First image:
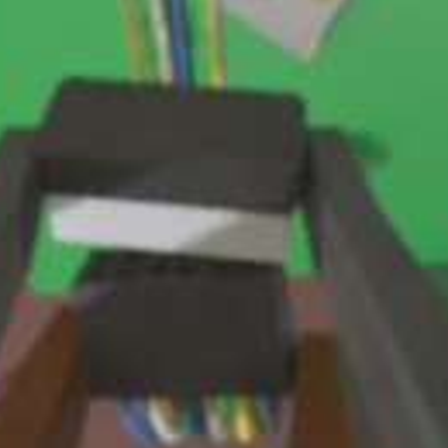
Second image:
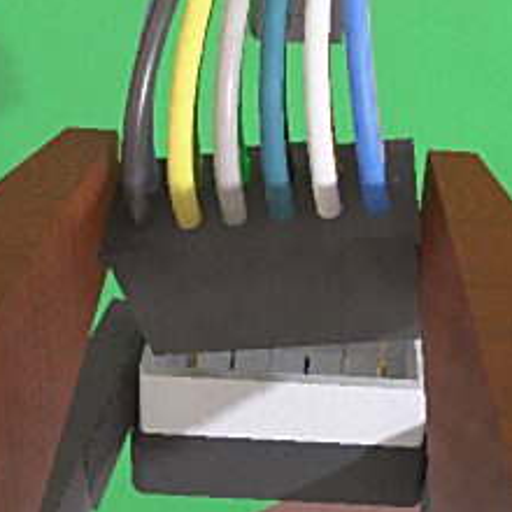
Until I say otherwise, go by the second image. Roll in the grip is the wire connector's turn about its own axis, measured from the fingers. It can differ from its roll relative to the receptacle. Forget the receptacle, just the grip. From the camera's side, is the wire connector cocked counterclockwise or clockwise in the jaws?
counterclockwise

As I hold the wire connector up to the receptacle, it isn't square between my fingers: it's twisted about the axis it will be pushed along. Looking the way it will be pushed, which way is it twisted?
Counterclockwise

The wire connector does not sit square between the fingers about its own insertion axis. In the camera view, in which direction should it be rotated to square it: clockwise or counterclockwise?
Clockwise

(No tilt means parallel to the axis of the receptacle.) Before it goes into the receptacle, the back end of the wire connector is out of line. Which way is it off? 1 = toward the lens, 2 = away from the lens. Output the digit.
1

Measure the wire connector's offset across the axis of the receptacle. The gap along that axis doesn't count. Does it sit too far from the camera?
No.

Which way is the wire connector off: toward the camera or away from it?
Toward the camera, 3.1 mm.

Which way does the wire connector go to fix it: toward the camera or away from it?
Away from the camera, 3.1 mm.

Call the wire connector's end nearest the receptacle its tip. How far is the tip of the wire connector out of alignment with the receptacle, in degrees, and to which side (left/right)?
10.7 degrees, right

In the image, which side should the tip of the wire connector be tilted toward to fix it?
Left
